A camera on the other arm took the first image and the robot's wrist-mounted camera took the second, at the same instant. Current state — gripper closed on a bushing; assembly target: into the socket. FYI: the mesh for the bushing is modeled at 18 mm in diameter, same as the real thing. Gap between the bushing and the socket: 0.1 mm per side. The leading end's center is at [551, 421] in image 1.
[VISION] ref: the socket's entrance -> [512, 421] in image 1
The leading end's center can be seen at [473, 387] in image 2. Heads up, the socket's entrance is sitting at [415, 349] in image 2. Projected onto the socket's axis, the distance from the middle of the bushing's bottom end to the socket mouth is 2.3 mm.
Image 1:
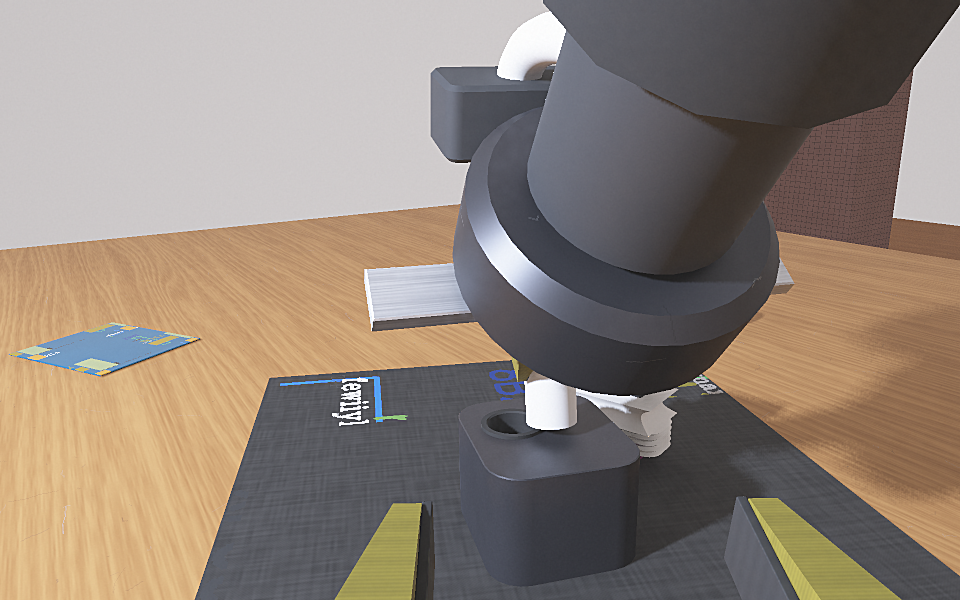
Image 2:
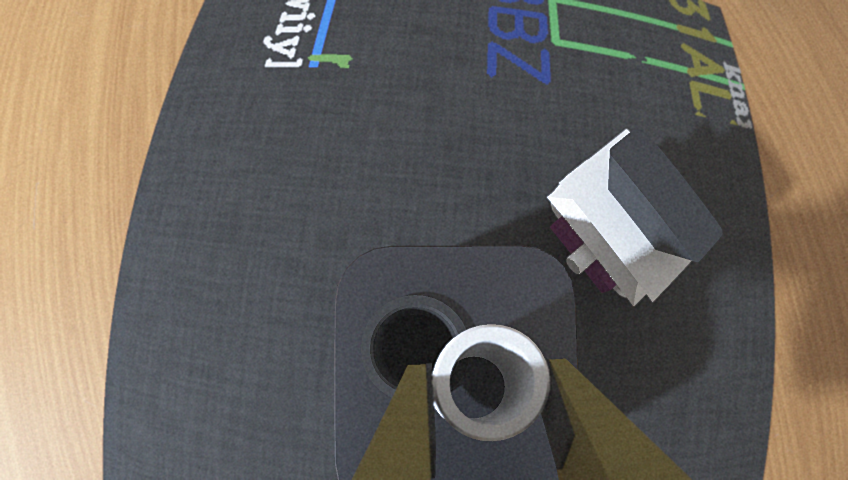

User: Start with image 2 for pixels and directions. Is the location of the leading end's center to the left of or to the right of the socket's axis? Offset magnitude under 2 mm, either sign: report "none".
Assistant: Right

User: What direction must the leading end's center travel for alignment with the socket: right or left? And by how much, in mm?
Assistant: 12 mm left

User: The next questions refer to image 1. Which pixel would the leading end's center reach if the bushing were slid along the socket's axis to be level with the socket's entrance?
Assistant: [551, 427]

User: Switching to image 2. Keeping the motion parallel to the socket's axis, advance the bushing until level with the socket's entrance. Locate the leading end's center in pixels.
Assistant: [472, 386]

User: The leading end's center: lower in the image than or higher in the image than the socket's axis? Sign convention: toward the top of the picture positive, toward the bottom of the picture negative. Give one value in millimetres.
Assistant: -8

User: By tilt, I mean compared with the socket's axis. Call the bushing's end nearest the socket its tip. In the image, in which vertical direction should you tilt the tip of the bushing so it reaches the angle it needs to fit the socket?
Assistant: Up

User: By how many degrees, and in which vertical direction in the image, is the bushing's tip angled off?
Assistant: 7° down

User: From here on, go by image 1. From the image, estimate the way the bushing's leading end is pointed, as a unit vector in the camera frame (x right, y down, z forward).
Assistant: [0.06, 0.99, 0.16]

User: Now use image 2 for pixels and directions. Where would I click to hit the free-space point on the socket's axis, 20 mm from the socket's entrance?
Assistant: [414, 350]

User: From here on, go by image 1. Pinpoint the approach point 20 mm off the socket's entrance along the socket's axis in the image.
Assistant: [512, 370]

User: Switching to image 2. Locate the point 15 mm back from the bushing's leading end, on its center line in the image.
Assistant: [483, 384]

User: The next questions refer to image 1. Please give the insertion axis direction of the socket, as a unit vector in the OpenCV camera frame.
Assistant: [0.02, 0.96, 0.27]

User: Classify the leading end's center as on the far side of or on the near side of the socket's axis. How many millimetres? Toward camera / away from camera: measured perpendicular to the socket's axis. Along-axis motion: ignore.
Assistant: 4 mm to the near side

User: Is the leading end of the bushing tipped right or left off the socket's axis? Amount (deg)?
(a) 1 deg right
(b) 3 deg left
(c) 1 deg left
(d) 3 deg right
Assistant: d

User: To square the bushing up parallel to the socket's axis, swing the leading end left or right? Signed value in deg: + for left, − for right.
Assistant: +3
